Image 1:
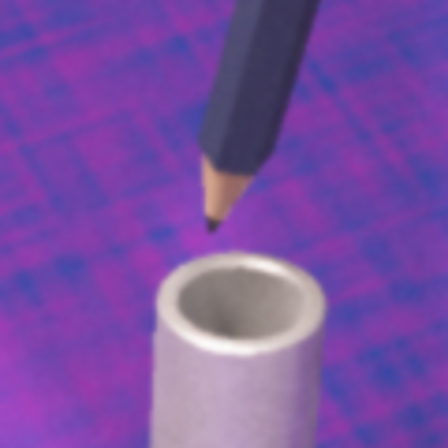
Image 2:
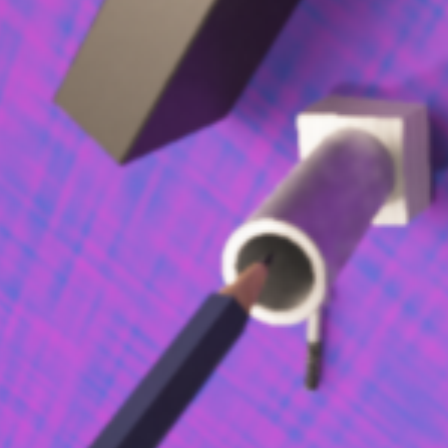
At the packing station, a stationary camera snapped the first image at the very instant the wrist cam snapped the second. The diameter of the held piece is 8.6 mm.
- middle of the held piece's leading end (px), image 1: (211,230)
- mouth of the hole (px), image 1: (242,298)
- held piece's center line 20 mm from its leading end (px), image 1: (241,127)
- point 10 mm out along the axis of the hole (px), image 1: (247,226)
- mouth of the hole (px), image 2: (274,274)
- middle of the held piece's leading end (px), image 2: (271,255)
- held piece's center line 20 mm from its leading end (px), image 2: (217,326)
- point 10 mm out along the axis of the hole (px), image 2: (259,293)
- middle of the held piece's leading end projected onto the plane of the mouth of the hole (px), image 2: (281,243)
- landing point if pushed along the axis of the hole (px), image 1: (208,275)

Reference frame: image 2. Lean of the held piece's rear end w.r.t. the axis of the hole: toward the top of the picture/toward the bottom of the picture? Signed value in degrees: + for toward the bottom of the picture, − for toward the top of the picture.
16.6

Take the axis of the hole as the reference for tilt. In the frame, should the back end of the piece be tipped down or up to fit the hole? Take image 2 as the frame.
up

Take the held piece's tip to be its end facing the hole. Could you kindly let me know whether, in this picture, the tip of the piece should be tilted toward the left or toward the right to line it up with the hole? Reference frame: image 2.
The tip should be tilted toward the left.

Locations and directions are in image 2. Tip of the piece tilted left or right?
Right

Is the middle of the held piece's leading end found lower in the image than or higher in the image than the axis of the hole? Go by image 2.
higher

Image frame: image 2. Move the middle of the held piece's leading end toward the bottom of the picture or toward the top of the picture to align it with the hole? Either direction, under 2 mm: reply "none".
down

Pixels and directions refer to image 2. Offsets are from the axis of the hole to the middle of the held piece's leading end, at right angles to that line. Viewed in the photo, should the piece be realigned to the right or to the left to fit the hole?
Left

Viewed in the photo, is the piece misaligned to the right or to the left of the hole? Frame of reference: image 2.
Right
